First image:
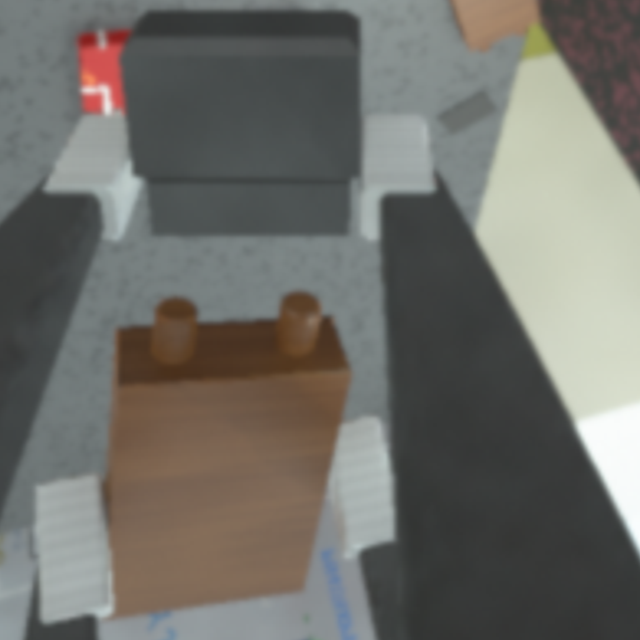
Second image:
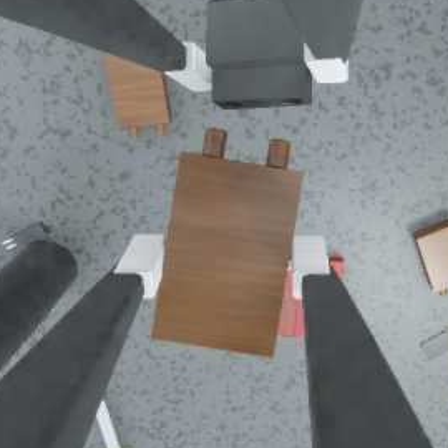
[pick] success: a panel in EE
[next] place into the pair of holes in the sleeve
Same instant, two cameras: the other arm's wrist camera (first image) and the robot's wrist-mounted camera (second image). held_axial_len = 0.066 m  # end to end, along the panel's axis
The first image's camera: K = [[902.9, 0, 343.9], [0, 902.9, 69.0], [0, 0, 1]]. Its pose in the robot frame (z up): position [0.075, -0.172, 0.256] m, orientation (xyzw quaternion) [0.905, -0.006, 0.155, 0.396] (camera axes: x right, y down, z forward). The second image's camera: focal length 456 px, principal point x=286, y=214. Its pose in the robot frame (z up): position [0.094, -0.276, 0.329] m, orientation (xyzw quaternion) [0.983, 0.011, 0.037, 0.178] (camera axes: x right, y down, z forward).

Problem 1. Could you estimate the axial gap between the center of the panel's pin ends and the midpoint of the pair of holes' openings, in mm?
12
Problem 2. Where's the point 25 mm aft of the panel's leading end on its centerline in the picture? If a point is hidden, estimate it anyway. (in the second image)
x=236, y=214
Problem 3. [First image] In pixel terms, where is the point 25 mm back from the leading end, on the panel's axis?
x=224, y=418
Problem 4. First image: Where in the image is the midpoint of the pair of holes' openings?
x=254, y=216
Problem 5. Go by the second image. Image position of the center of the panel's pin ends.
x=249, y=135
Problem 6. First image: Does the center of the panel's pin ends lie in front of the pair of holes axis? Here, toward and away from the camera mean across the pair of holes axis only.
Yes
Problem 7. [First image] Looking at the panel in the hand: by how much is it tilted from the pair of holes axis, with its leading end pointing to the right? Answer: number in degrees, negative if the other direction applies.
+9.2
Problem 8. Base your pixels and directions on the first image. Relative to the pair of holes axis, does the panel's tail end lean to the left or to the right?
Left
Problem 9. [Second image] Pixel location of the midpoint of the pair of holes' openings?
x=262, y=103
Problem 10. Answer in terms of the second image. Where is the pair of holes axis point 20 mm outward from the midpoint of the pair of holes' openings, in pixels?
x=261, y=164
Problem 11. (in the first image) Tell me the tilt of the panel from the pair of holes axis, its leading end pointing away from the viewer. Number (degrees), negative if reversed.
-1.3
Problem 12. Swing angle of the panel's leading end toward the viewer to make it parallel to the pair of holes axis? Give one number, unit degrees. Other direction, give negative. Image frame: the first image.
-1.3
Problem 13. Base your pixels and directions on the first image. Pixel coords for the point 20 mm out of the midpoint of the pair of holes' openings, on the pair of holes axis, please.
x=259, y=313
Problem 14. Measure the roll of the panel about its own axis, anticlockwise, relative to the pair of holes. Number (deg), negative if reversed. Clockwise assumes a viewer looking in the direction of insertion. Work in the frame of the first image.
-14.8
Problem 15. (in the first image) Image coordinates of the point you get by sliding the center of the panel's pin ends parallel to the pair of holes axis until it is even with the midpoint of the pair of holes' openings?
x=236, y=245
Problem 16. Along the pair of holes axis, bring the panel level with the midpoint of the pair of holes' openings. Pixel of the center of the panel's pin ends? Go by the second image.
x=249, y=97
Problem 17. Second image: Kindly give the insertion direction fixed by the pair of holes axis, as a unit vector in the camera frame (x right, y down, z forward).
[0.01, -1.00, 0.02]
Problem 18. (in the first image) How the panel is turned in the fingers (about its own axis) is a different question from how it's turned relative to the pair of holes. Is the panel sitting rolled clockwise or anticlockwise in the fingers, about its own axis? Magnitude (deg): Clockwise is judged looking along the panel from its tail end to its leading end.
0.2° anticlockwise
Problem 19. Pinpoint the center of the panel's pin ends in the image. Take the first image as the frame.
x=240, y=305
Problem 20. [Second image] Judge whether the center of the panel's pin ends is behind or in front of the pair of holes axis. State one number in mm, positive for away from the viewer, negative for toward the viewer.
-7
